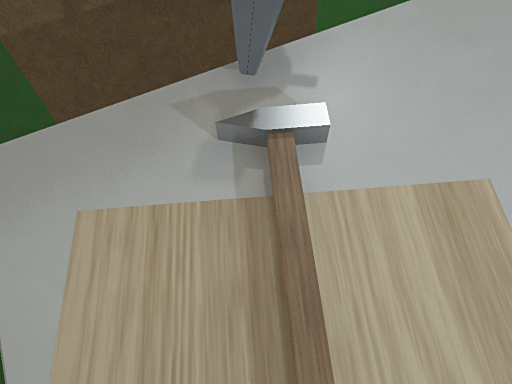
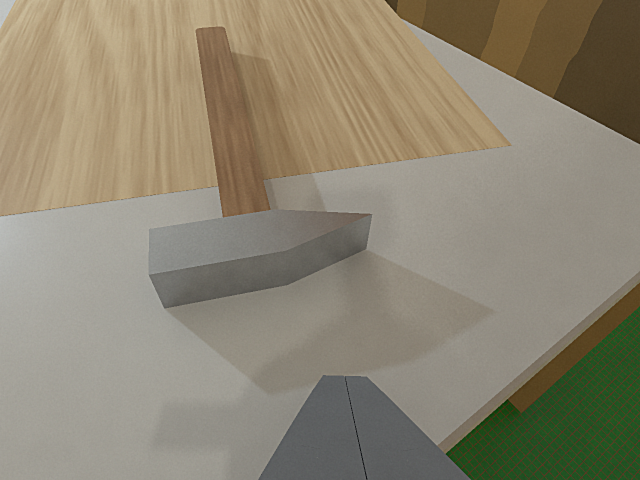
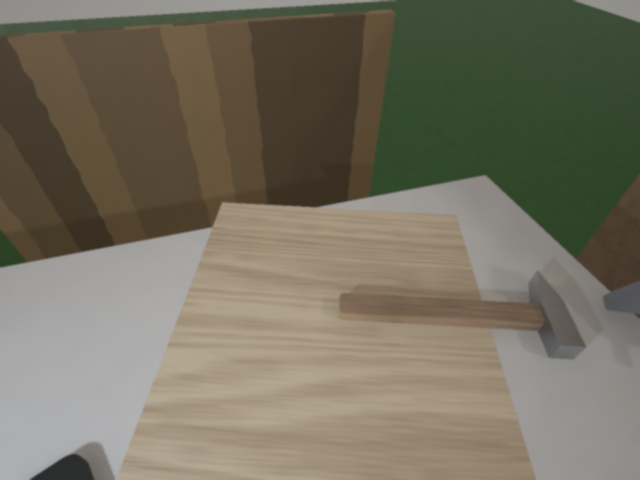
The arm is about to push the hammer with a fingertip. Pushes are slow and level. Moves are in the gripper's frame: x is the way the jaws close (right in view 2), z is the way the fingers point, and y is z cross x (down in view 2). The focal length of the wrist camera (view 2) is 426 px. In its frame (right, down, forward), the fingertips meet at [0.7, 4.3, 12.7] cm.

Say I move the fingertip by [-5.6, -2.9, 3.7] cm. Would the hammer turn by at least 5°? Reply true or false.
true

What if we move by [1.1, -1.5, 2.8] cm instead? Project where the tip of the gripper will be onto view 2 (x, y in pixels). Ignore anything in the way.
[373, 305]

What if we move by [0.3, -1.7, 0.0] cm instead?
[356, 329]

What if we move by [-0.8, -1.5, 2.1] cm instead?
[317, 308]
